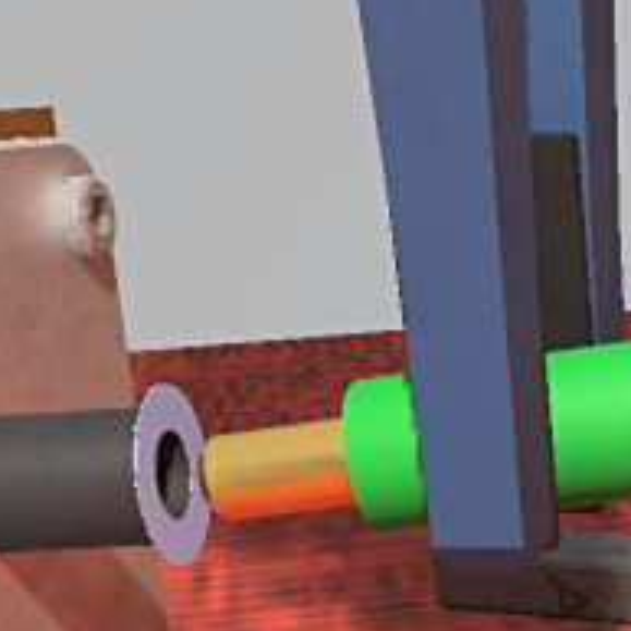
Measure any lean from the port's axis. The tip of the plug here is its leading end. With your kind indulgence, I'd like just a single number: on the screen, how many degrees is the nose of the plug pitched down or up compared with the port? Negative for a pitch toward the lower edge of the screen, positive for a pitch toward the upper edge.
-5°
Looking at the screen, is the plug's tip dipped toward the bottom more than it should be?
Yes
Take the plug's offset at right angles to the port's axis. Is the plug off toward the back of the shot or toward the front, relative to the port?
Toward the front
